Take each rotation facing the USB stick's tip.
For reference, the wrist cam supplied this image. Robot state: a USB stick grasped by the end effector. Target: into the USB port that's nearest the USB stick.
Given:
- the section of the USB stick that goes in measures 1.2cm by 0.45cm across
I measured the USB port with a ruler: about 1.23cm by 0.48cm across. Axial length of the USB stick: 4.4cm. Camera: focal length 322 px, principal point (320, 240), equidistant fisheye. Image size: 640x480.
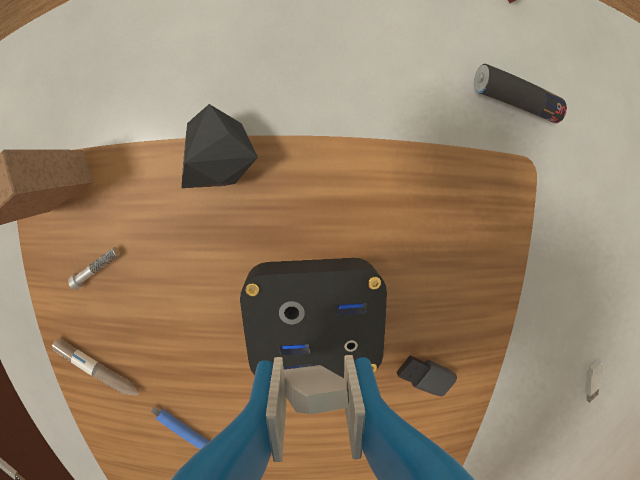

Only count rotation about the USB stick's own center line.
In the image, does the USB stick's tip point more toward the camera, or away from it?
away

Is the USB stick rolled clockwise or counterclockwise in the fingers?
clockwise
